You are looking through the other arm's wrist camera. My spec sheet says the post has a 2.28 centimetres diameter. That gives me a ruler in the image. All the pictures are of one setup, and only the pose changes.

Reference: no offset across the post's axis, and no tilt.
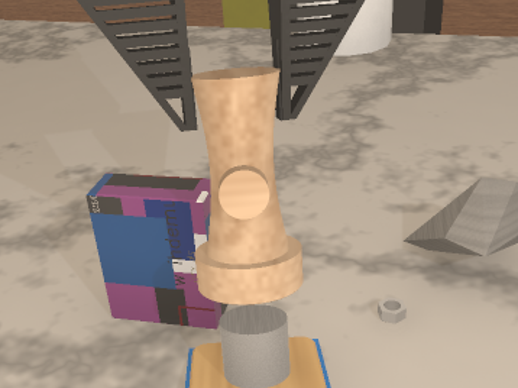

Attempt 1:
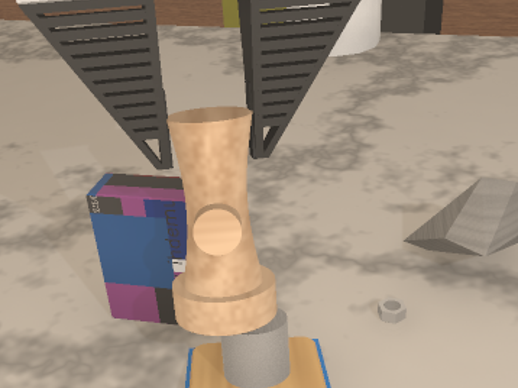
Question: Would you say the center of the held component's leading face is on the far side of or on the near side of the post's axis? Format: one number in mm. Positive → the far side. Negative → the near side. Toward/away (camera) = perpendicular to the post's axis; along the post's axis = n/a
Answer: +4

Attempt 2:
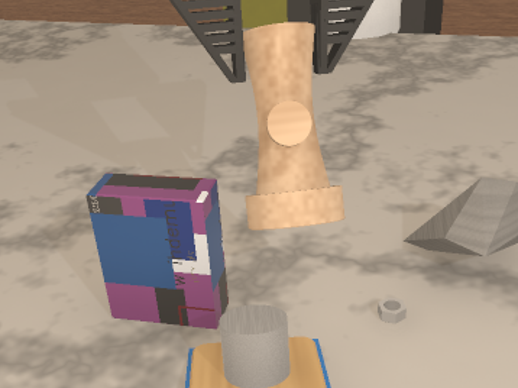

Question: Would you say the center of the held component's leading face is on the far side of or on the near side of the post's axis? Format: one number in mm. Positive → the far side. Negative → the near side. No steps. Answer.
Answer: +28

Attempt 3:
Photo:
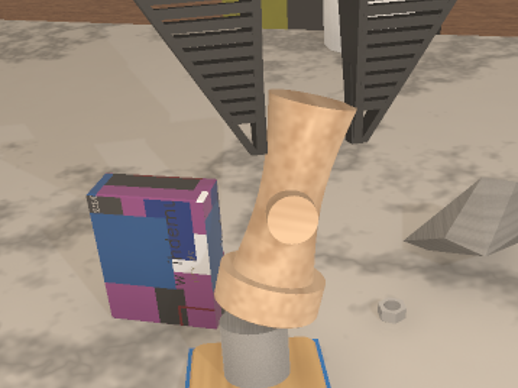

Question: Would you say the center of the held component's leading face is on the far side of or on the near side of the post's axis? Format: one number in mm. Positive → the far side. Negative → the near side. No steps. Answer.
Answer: -3

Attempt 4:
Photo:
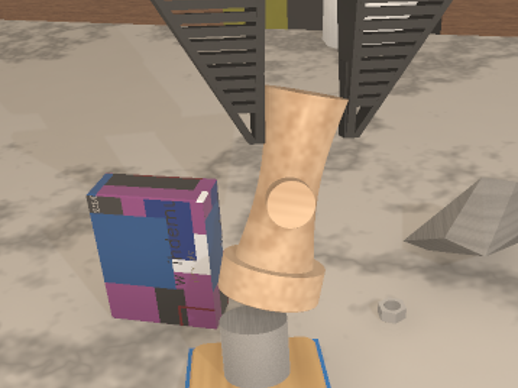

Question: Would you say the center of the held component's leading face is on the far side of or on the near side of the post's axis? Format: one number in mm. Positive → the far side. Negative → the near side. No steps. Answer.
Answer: +6

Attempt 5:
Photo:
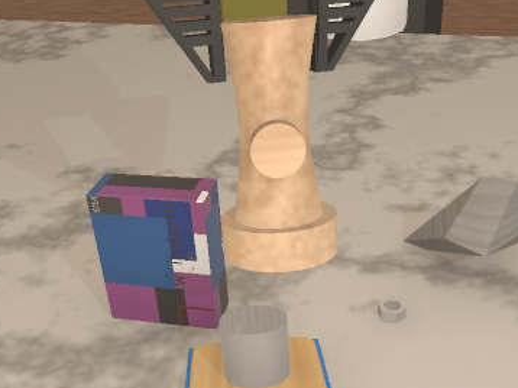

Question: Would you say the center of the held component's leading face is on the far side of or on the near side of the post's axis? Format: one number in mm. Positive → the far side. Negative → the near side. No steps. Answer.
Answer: -11

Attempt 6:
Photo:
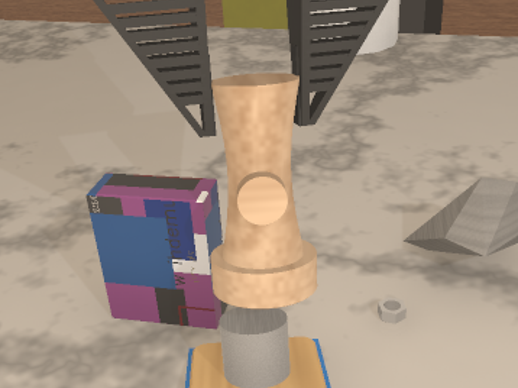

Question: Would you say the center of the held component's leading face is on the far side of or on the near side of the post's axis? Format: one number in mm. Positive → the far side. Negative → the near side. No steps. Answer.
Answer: +2

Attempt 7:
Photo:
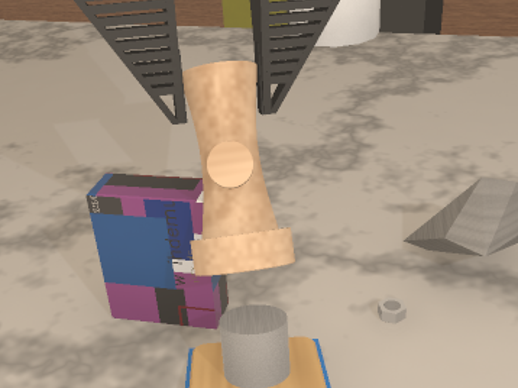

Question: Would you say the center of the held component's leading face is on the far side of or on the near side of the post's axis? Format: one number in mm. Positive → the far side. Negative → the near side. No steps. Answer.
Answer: +10
